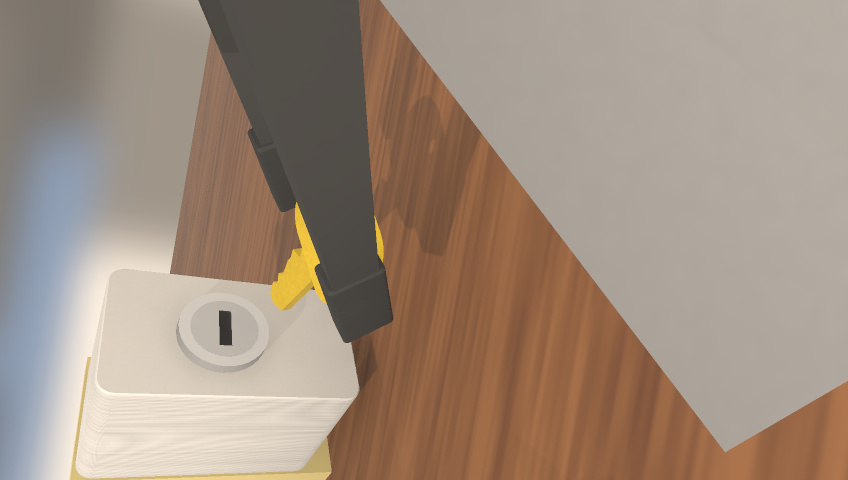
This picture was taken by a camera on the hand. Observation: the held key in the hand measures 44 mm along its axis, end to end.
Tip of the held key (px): (275, 296)
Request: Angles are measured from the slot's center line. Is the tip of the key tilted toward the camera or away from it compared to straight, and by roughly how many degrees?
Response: Away from the camera, 14.9°
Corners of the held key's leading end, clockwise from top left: (270, 292), (278, 290), (281, 301), (273, 302)
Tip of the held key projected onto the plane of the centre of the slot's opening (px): (265, 317)
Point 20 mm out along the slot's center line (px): (250, 268)
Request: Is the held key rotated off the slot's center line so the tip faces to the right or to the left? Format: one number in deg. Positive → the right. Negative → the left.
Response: -7.3
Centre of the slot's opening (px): (225, 327)
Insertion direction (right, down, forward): [-0.44, 0.66, 0.60]
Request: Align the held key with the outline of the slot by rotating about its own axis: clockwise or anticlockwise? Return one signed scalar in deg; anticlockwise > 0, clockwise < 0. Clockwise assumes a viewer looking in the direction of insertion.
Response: -16.5
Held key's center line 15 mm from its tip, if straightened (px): (297, 252)
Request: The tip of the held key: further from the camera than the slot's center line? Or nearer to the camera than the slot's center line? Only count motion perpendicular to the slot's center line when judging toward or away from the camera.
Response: Further
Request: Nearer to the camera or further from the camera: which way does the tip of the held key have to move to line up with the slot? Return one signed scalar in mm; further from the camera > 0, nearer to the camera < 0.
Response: -6.8
